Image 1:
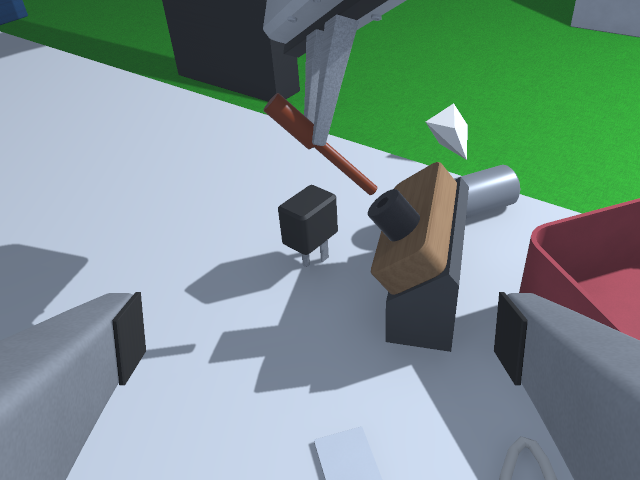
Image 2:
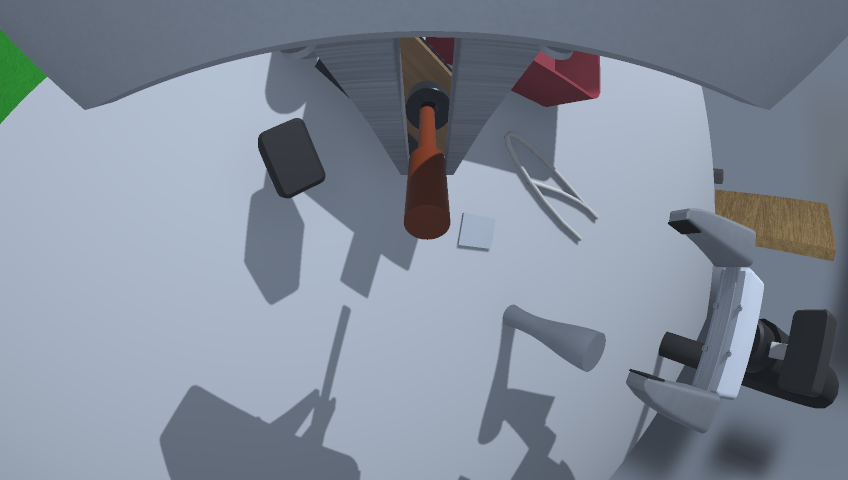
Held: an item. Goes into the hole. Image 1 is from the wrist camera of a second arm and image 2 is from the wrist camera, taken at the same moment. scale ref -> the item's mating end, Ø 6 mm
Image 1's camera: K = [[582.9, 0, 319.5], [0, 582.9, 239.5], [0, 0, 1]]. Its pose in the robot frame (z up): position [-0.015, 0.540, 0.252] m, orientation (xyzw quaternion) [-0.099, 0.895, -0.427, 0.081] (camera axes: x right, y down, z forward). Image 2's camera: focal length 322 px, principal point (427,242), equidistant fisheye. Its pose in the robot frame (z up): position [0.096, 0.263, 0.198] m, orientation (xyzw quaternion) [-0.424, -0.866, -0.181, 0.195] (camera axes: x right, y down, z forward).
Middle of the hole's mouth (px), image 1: (382,202)
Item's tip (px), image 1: (373,191)
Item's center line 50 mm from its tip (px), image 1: (301,128)
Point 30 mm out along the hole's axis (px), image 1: (345,160)
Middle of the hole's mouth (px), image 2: (428,109)
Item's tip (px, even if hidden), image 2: (427,112)
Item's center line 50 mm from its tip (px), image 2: (427,178)
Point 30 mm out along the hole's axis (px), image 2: (431,131)
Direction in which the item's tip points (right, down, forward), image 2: [0.00, -0.71, 0.71]
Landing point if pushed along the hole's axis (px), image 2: (426,108)
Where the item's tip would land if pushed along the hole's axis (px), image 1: (382,201)
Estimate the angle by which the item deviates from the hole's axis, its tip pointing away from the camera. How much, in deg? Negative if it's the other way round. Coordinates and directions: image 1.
1
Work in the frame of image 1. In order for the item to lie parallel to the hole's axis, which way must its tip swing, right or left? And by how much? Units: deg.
Left, 7°
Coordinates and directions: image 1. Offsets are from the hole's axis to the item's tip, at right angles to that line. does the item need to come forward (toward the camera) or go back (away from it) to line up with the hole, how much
forward, 1.2 mm
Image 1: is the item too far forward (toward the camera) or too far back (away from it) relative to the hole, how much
too far back, 1.2 mm
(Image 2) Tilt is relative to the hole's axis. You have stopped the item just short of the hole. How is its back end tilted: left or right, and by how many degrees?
Left, 2°
